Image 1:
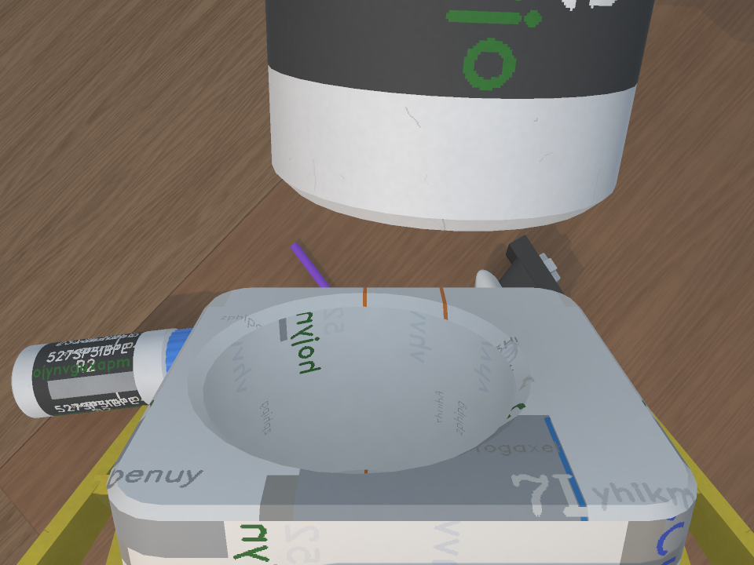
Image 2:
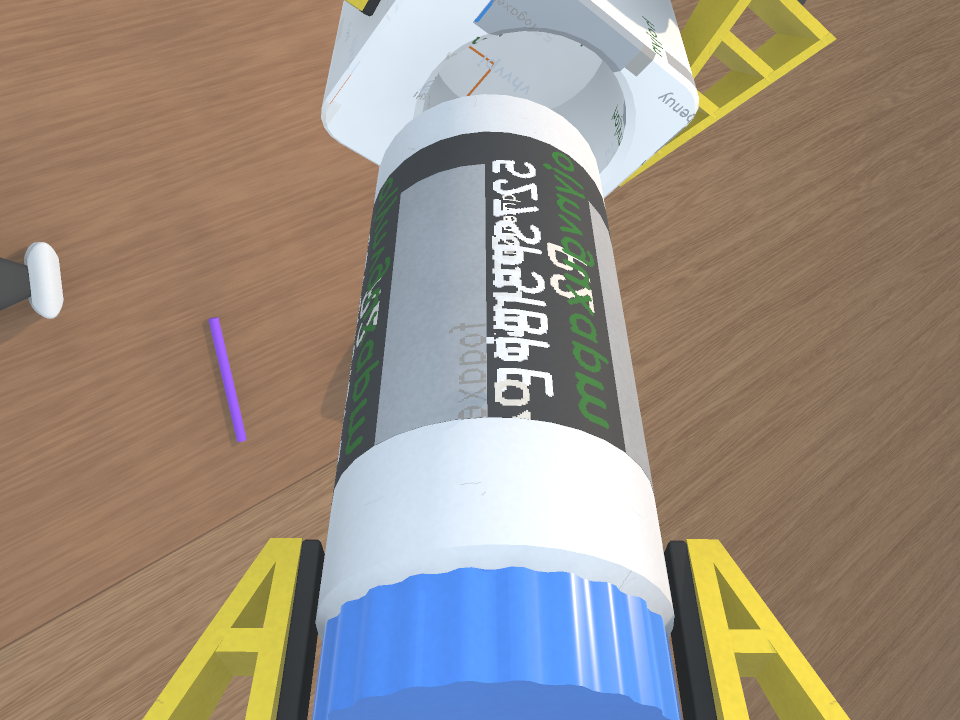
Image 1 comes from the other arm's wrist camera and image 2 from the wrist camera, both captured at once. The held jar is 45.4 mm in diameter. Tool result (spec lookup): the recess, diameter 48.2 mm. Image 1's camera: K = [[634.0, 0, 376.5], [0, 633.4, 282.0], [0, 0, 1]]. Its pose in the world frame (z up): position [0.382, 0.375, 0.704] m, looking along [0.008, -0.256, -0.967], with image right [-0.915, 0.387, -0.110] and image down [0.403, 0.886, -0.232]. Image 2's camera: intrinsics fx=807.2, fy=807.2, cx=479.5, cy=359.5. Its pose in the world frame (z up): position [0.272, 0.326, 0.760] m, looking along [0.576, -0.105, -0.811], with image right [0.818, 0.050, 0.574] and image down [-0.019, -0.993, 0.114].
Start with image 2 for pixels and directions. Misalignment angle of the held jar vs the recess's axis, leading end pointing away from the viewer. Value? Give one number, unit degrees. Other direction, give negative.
+3.3
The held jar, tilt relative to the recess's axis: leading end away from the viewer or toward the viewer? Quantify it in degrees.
3.3° away
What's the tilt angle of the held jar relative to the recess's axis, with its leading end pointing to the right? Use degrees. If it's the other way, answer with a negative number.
-0.2
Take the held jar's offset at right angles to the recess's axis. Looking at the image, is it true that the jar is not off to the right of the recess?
Yes
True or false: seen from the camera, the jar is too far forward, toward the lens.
True
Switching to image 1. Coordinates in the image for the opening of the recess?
(360, 361)
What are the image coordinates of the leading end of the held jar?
(439, 176)
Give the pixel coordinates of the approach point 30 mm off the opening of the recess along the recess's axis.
(358, 172)
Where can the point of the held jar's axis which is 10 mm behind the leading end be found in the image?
(445, 101)
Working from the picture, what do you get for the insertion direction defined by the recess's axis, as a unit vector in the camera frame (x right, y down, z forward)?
[0.00, 0.92, 0.40]
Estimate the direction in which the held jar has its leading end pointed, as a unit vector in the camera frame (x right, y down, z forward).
[-0.03, 0.90, 0.44]
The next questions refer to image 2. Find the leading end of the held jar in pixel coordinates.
(488, 189)
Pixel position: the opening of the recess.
(523, 132)
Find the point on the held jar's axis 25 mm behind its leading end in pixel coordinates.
(489, 271)
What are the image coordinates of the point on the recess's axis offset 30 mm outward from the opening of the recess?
(528, 217)
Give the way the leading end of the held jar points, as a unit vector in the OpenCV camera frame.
[0.00, -0.74, 0.67]
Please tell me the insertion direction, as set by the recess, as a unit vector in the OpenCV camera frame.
[0.00, -0.78, 0.62]
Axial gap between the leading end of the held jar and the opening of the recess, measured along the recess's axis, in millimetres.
29.6 mm
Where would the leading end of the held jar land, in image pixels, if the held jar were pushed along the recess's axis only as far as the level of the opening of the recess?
(487, 105)
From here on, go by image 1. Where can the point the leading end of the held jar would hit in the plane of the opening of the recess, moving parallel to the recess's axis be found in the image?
(432, 362)
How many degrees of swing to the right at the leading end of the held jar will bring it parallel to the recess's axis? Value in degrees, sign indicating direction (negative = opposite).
+2.1
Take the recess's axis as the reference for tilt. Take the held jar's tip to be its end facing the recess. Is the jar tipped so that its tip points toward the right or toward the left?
Its tip points toward the left.
